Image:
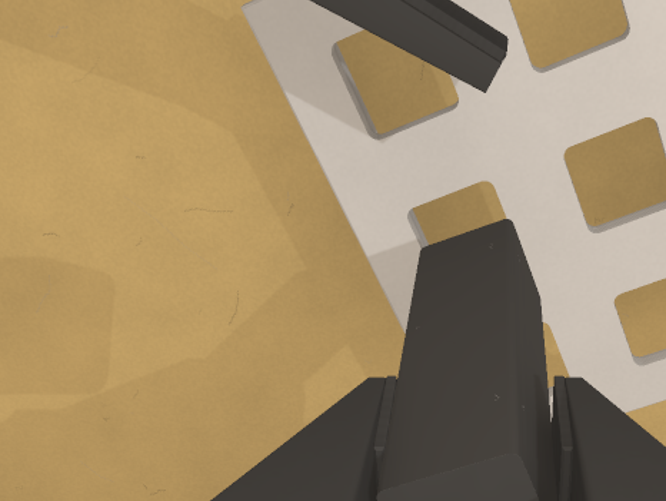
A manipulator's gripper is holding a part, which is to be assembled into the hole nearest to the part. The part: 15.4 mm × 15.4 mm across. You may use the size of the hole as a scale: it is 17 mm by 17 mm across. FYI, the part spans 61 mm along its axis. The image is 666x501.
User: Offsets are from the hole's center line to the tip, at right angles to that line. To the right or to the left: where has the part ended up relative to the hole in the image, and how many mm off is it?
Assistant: To the right, 3.1 mm
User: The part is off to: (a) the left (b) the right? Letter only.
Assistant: b
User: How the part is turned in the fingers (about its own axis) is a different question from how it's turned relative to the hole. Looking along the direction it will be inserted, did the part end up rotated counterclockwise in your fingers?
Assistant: Yes
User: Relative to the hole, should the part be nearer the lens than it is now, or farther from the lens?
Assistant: Farther
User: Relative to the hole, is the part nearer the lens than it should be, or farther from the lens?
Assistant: Nearer
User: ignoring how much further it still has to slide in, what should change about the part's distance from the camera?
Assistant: make it farther
